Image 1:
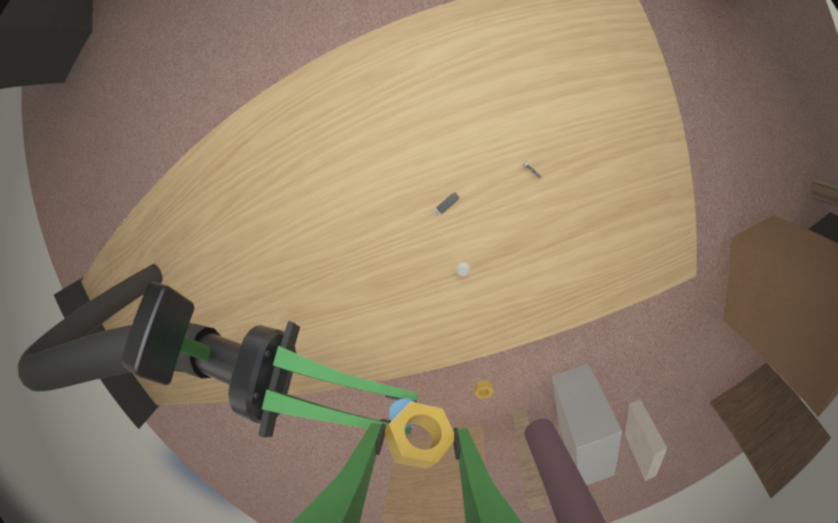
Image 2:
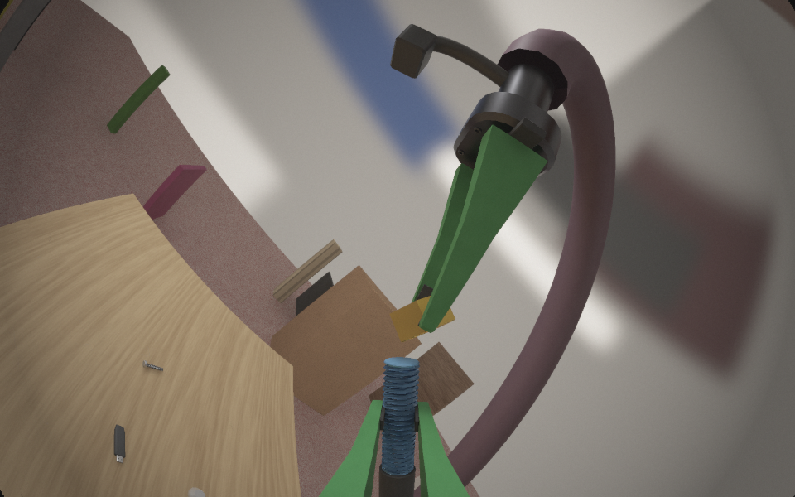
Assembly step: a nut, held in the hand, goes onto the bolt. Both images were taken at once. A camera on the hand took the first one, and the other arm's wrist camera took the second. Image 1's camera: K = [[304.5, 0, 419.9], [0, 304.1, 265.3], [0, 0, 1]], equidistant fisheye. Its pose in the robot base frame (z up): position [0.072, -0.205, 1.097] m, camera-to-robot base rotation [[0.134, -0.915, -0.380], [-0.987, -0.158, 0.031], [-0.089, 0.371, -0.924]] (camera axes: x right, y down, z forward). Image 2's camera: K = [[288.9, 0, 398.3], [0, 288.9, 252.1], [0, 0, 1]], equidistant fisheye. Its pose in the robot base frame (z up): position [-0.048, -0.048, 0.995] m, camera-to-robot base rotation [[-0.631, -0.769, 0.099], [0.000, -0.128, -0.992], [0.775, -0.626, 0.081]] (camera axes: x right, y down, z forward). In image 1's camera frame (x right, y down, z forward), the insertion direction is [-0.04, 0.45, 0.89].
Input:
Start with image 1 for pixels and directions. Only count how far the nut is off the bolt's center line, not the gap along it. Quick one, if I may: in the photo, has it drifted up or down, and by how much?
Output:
Down, 15.6 mm
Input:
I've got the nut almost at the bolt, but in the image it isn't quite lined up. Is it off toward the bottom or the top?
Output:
bottom
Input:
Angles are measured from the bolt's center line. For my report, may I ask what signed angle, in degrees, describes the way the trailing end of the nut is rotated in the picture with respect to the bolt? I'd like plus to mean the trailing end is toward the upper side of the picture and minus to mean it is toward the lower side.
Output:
+22°
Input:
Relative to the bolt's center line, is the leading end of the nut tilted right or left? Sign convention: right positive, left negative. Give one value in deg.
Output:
-15
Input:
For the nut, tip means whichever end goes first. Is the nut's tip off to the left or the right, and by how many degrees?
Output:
The left, 15°
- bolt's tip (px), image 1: x=404, y=413
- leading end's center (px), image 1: x=414, y=440
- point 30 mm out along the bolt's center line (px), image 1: x=403, y=414
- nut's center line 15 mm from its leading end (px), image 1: x=422, y=432
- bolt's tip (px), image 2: x=401, y=360
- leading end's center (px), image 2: x=428, y=331
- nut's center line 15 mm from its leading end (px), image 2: x=417, y=307
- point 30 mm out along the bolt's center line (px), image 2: x=403, y=306
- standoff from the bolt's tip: 0.0155 m
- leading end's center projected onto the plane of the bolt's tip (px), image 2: x=426, y=357
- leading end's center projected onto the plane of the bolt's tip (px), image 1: x=413, y=437
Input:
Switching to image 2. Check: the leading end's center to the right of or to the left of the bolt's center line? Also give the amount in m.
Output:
right, 0.0139 m
